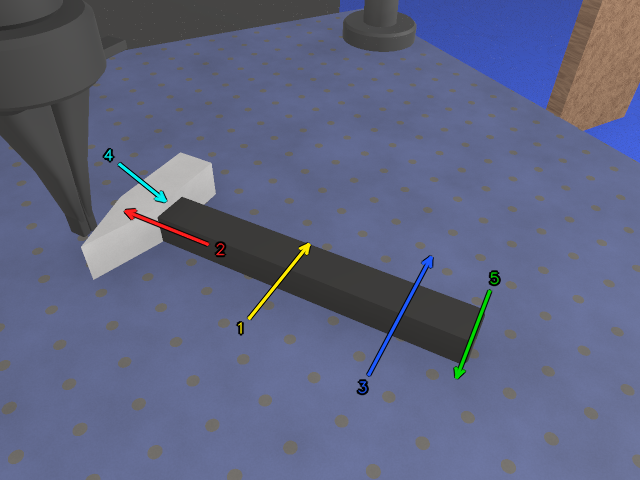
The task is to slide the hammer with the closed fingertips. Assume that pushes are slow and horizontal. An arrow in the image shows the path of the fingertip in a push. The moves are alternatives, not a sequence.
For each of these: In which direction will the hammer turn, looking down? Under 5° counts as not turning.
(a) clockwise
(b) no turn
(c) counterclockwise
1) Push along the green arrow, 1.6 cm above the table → a
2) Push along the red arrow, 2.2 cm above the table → a
